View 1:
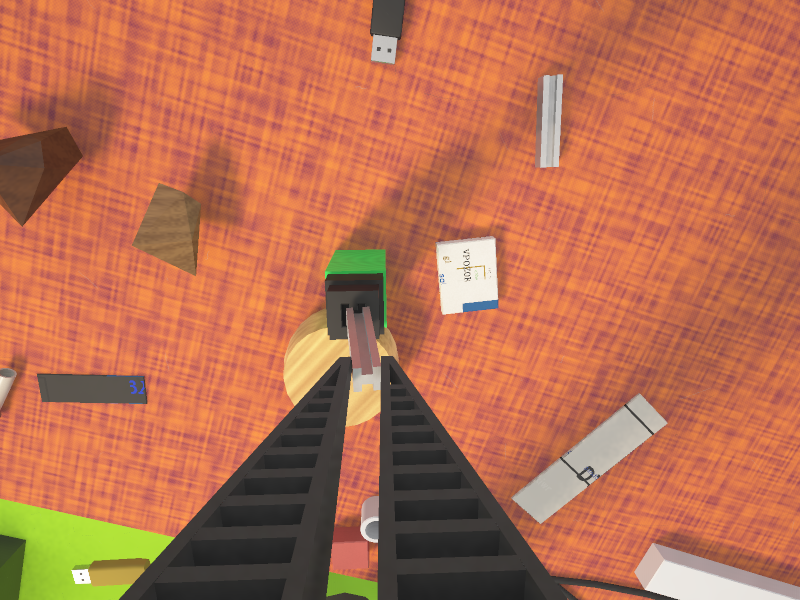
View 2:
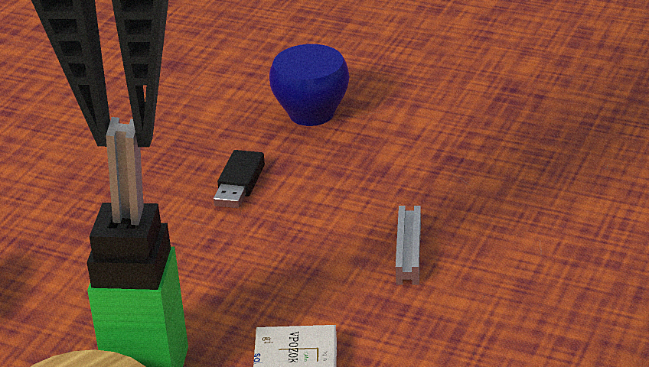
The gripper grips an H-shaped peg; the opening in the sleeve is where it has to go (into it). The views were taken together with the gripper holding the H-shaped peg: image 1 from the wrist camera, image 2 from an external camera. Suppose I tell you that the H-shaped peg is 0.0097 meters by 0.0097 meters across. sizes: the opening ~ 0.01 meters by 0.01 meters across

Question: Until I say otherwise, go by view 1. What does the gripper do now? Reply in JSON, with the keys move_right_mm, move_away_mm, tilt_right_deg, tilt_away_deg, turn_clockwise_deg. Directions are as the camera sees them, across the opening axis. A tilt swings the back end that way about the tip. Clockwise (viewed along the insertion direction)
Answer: {"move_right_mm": -1.9, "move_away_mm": 0.3, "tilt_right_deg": -8, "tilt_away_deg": -8, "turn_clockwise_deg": 0}
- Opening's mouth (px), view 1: x=353, y=315
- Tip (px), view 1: x=357, y=317
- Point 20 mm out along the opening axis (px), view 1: x=350, y=332
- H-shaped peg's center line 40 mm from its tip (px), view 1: x=366, y=371
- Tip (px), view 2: x=128, y=214
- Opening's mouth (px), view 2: x=124, y=219
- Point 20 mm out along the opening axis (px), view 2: x=117, y=176
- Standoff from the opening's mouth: 2.5 mm
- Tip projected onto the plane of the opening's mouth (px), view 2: x=129, y=220
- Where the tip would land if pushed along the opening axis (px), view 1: x=358, y=315
